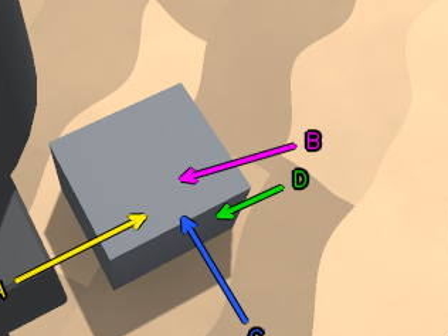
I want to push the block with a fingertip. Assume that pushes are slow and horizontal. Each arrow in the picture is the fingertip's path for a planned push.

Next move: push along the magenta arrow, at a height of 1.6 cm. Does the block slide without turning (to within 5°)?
Yes
